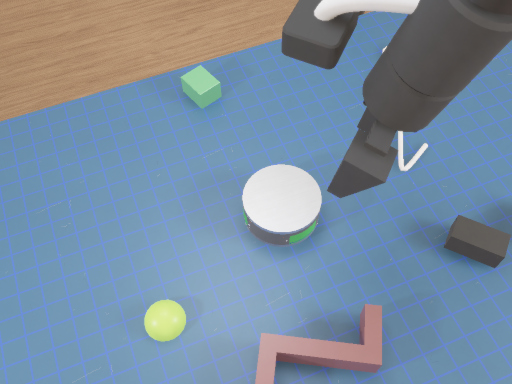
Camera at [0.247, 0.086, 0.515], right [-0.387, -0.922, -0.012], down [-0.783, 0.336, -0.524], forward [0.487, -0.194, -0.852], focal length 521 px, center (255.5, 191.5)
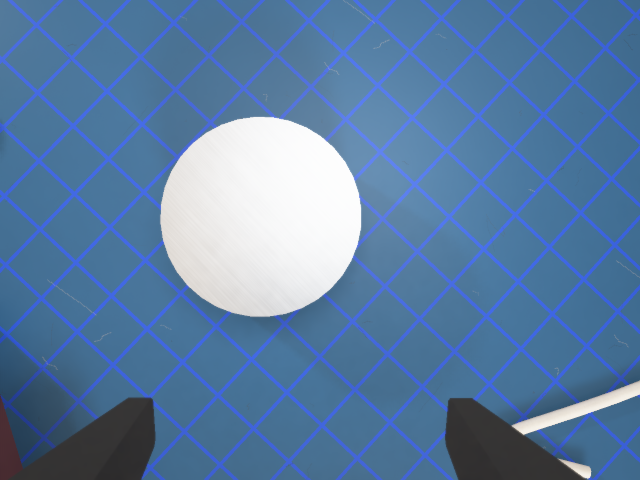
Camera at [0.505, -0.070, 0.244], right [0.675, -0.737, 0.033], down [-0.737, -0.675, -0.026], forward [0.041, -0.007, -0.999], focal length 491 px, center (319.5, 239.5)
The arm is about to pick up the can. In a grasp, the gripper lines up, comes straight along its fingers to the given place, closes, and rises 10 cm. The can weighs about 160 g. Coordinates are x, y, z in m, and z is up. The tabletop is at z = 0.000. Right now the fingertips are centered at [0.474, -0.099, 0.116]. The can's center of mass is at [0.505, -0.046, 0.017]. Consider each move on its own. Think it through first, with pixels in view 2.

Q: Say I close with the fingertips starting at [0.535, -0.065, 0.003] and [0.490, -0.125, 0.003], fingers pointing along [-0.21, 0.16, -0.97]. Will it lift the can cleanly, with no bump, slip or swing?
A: Open fingertips: [337, 200] and [365, 350]
Their height above the table: 0.003 m
Way in: a finger hits the can at [356, 189].
Answer: No

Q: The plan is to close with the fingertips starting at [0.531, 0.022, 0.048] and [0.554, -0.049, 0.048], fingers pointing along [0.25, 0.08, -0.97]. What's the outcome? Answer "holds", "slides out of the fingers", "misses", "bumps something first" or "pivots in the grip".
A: Open fingertips: [176, 50] and [347, 129]
Their height above the table: 0.048 m
Way in: clear.
Between the pads: nothing. They close 0.042 m to the side of it.
Answer: misses

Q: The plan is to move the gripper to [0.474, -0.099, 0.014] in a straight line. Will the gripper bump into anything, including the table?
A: Path of the gripper's tip: [301, 419] to [302, 344]
Height above the table: 0.116 m to 0.014 m
Nothing is in the way.
Answer: No
